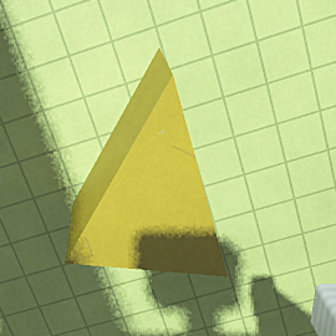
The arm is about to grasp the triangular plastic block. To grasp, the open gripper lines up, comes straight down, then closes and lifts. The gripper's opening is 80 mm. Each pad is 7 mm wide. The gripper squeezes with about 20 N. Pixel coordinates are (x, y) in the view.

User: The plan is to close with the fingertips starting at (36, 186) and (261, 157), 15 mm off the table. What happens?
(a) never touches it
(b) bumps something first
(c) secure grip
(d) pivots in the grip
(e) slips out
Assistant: c
